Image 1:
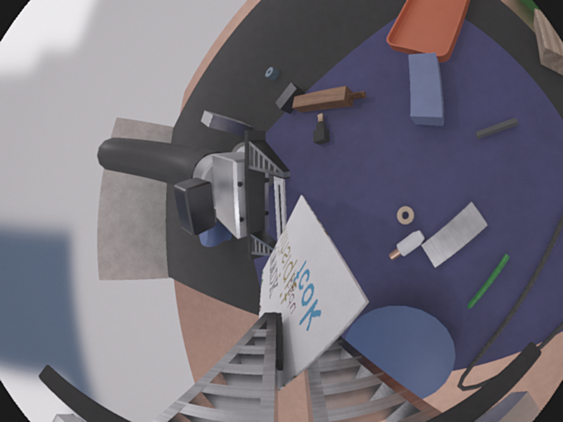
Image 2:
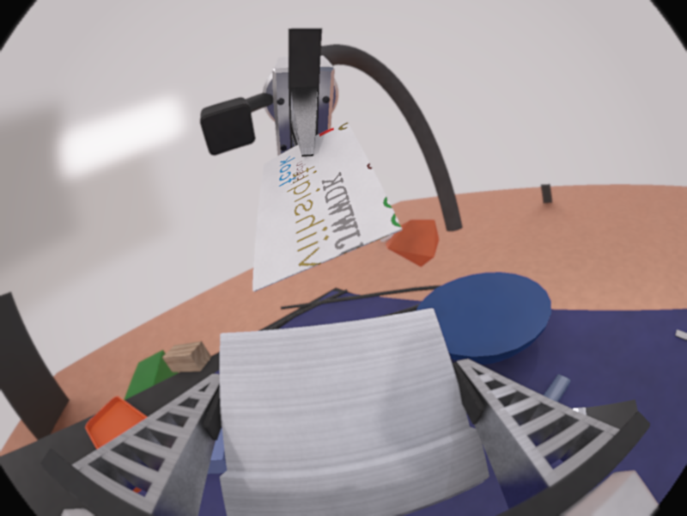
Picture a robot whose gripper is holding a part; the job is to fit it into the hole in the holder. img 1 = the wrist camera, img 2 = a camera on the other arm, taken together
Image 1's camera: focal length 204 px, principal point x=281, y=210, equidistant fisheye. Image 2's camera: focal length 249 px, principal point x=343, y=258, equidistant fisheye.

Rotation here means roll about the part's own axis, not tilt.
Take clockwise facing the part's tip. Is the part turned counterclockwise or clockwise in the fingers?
counterclockwise

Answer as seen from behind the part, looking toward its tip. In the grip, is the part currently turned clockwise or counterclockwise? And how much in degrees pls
clockwise, 28 degrees
